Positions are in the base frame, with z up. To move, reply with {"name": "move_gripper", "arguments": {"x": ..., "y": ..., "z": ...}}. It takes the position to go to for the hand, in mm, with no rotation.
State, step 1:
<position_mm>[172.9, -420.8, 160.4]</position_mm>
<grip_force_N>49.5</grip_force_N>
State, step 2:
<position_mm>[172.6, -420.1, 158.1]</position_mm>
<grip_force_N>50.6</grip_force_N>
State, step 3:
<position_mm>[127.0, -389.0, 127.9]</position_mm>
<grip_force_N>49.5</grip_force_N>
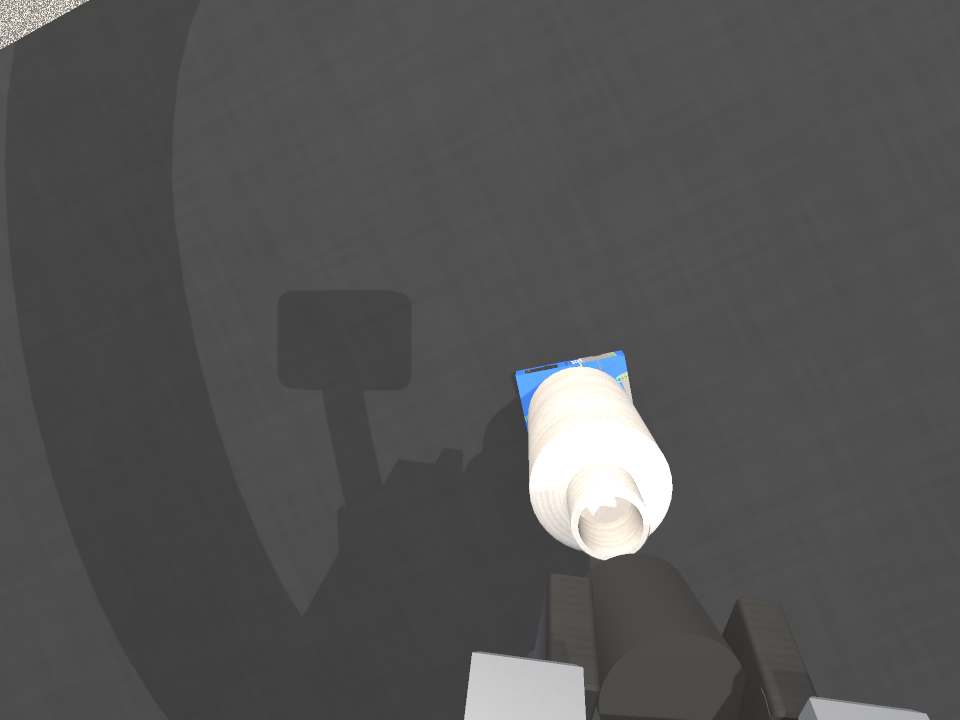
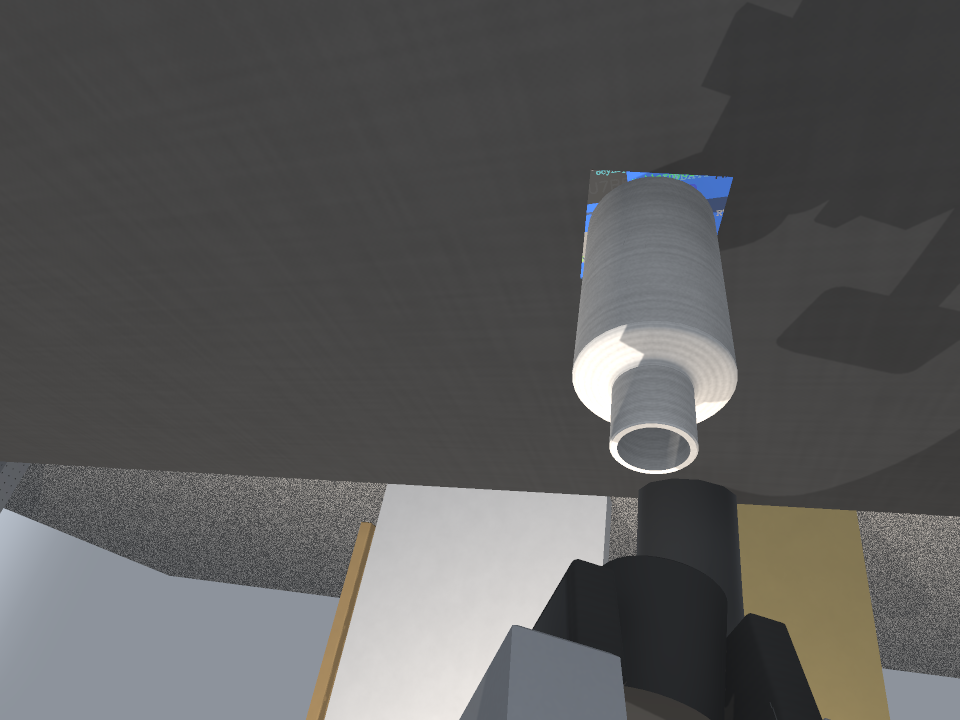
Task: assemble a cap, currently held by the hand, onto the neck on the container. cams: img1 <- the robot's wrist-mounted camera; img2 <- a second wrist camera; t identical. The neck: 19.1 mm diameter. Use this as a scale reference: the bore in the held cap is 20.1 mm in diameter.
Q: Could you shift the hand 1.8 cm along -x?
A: {"name": "move_gripper", "arguments": {"x": 109.0, "y": -389.0, "z": 127.9}}
